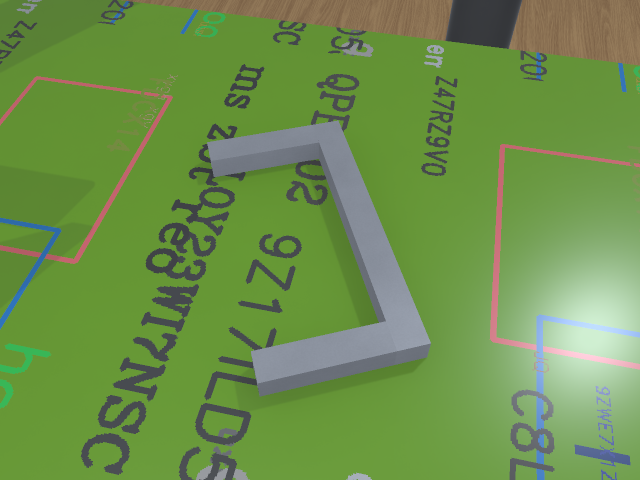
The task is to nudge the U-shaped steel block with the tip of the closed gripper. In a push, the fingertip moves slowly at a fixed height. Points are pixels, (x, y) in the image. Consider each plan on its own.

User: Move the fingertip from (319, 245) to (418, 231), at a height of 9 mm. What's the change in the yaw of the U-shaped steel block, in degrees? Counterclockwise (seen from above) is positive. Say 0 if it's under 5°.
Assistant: 13

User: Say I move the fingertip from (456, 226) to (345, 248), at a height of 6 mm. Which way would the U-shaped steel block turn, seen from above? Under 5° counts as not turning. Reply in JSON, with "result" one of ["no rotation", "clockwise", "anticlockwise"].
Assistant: {"result": "clockwise"}

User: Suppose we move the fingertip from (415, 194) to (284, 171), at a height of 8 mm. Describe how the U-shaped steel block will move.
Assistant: It slides, and turns counterclockwise by about 25° (seen from above).

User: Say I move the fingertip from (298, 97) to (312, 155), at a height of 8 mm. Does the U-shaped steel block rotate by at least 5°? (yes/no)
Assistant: no

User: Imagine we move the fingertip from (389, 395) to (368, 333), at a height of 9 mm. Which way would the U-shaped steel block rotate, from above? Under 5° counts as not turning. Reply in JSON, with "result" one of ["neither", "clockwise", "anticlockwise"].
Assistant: {"result": "neither"}

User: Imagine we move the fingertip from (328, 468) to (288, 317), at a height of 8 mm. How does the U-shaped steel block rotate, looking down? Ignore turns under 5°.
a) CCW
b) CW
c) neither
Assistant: b

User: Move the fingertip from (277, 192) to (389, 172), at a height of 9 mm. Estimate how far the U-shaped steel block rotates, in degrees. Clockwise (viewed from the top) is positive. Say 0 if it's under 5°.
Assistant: 21

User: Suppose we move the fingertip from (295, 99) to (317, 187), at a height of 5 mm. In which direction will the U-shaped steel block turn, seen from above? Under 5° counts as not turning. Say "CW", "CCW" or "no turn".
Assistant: no turn

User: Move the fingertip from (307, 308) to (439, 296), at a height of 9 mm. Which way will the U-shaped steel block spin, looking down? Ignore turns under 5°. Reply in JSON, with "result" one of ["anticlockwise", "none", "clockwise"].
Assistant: {"result": "anticlockwise"}

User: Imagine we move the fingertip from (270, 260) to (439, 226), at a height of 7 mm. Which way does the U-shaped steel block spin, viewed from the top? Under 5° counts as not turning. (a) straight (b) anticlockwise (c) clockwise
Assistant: b

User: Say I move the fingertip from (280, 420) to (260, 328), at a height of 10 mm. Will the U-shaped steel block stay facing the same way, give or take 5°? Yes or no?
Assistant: No

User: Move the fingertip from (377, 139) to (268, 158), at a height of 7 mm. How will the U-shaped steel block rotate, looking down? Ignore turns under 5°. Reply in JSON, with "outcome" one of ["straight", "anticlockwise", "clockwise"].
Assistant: {"outcome": "anticlockwise"}

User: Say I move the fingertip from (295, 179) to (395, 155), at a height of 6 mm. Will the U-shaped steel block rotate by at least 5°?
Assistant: Yes

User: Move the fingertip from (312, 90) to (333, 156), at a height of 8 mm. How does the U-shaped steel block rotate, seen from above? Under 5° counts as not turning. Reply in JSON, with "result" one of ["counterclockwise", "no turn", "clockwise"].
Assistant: {"result": "no turn"}
